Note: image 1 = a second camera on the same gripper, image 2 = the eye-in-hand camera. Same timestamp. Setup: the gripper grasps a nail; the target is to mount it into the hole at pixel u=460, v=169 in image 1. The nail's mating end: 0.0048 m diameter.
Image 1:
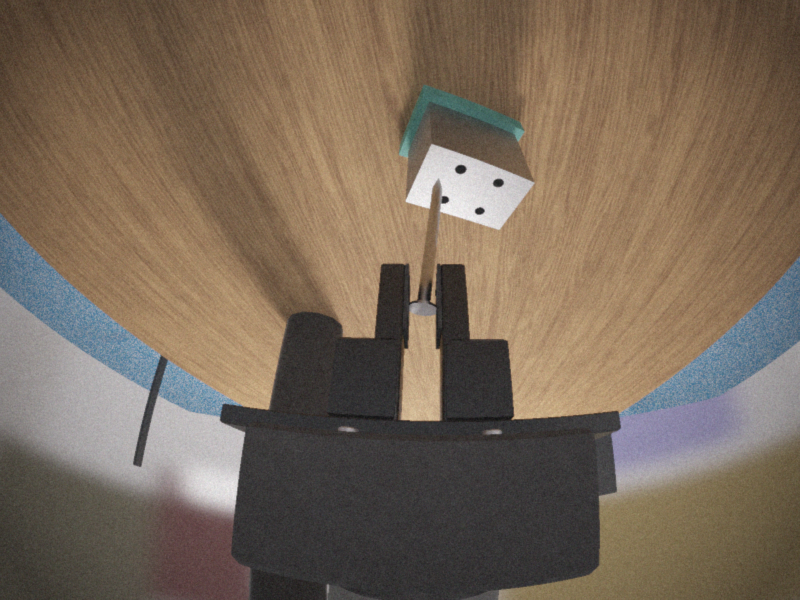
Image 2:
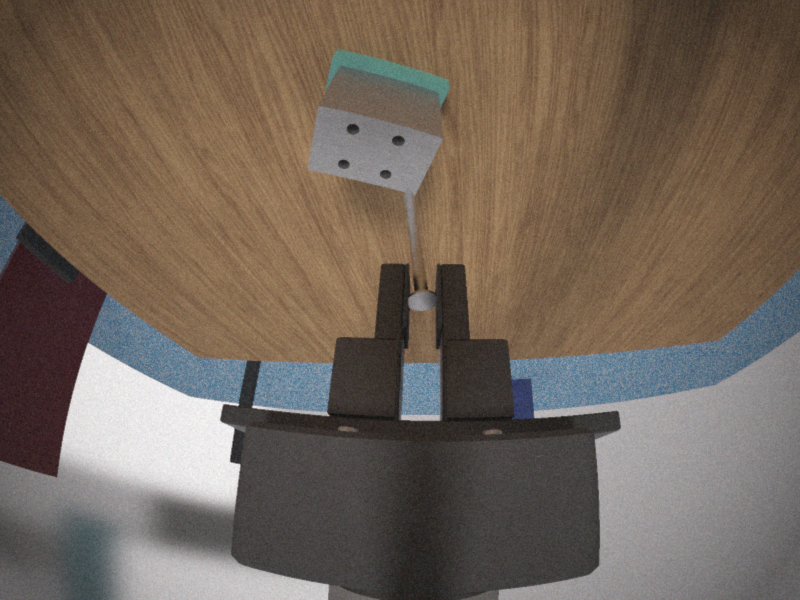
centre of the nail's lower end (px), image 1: (438, 178)
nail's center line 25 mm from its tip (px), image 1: (433, 219)
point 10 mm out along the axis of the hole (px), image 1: (462, 181)
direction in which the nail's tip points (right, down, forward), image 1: [0.15, -0.89, 0.44]
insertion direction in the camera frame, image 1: [0.05, -0.84, 0.54]
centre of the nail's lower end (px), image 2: (408, 187)
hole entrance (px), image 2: (385, 174)
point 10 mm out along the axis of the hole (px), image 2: (384, 187)
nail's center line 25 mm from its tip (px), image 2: (412, 221)
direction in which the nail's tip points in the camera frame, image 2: [-0.06, -0.80, 0.60]
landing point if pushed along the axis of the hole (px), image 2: (408, 175)
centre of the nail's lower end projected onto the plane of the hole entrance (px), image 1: (437, 167)
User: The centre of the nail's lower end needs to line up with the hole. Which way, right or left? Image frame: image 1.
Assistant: right
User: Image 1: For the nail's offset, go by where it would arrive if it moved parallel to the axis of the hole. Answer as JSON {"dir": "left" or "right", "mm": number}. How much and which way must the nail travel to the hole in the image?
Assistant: {"dir": "right", "mm": 10.9}
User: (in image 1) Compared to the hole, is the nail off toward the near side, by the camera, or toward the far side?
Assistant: Toward the near side, 2.5 mm.
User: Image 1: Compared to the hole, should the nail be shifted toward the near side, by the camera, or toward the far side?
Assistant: Toward the far side, 2.5 mm.
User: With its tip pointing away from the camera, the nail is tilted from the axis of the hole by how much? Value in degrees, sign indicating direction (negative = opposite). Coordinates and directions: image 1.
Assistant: -5
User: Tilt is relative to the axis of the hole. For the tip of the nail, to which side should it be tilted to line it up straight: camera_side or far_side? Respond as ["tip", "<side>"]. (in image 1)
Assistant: ["tip", "far_side"]
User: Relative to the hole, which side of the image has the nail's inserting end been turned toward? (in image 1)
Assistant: Right
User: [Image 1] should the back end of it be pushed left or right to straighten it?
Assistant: right
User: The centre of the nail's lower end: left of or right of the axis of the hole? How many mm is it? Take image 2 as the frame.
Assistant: 11.1 mm right
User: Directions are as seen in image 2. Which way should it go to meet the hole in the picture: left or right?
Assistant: Left
